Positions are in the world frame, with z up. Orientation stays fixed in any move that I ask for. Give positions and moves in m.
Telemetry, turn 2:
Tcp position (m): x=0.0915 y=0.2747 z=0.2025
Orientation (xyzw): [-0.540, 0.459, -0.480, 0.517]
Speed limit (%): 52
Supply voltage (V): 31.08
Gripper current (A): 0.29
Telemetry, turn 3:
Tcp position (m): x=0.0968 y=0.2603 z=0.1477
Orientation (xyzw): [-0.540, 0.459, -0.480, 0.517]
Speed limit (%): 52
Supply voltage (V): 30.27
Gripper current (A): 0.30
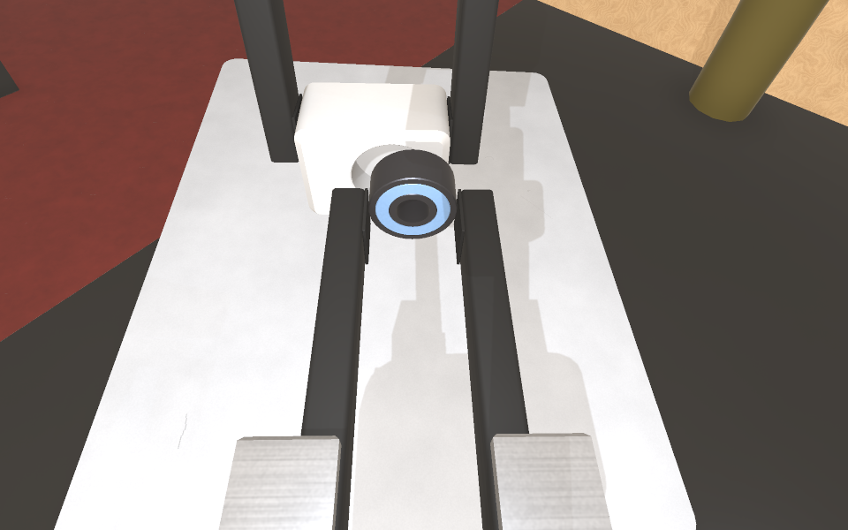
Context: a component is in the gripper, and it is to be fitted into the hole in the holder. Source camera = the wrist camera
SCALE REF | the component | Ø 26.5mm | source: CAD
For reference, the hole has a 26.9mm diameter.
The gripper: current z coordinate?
0.1477 m

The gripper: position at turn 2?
x=0.0915 y=0.2747 z=0.2025
